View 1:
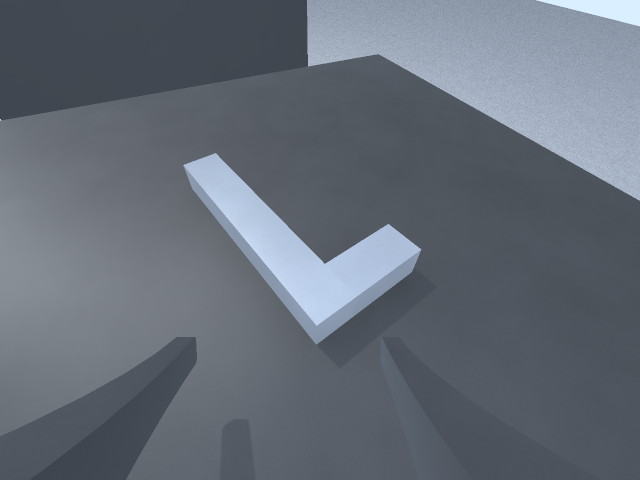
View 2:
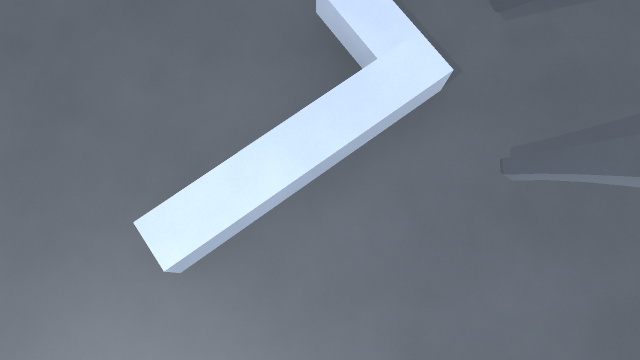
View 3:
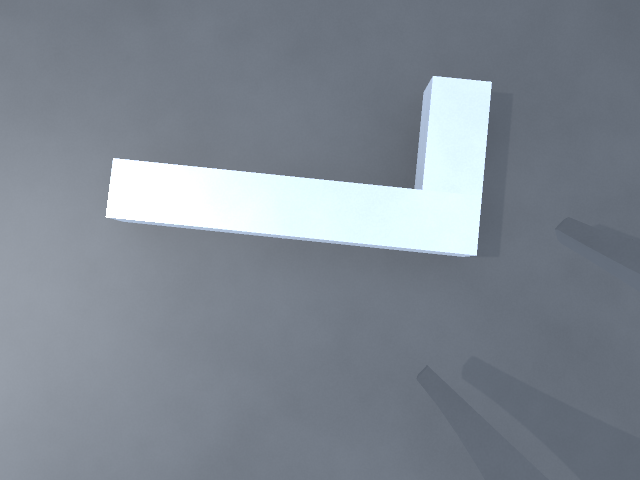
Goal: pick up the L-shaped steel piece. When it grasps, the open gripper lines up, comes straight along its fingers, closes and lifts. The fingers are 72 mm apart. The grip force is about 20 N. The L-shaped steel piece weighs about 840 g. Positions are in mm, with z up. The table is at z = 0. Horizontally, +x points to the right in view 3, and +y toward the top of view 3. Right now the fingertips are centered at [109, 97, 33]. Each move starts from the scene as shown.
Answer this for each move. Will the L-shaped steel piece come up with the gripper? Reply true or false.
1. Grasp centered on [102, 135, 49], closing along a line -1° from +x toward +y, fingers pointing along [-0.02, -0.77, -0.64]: false
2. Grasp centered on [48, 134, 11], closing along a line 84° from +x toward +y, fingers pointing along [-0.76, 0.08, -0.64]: true
